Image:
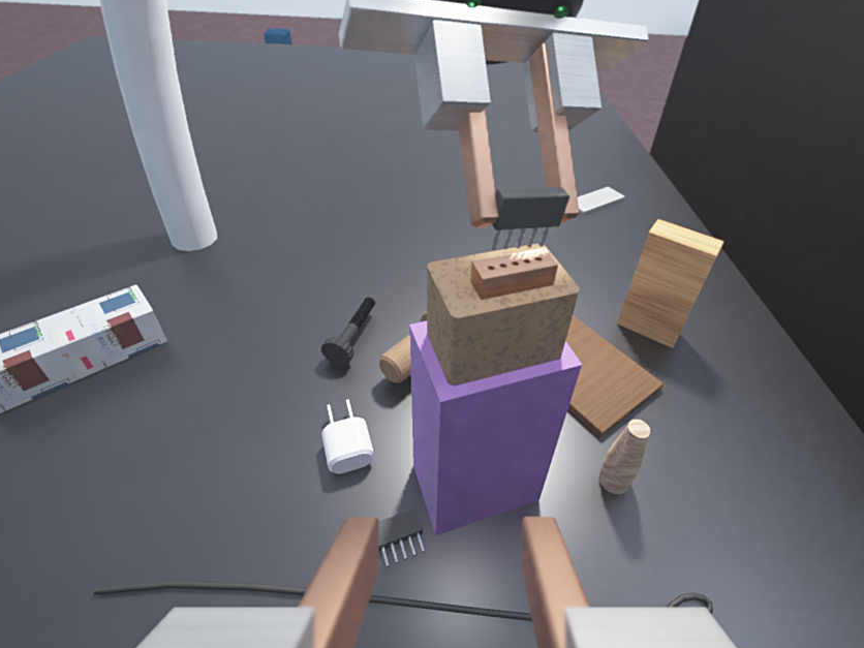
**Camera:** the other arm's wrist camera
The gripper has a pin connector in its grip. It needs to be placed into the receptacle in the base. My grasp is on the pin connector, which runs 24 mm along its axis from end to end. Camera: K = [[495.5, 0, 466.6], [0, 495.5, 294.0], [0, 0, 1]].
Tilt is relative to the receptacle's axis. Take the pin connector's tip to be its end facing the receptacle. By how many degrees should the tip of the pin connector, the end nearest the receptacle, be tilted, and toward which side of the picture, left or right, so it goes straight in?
7° to the right
